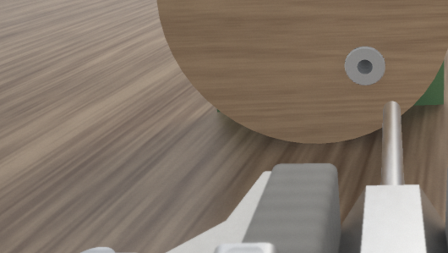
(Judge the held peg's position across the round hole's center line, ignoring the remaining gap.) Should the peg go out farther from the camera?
Yes
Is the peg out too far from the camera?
No
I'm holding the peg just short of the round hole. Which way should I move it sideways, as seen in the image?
Left.
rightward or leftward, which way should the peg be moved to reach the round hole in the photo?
leftward
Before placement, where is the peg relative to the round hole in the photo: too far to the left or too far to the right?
It's too far to the right.
